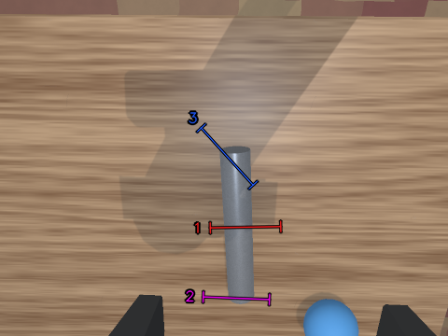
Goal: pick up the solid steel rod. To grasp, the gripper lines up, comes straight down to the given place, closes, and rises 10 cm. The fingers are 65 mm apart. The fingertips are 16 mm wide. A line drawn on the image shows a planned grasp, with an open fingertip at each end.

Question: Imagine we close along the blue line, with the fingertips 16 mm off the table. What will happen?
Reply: A finger hits the solid steel rod on the way in.
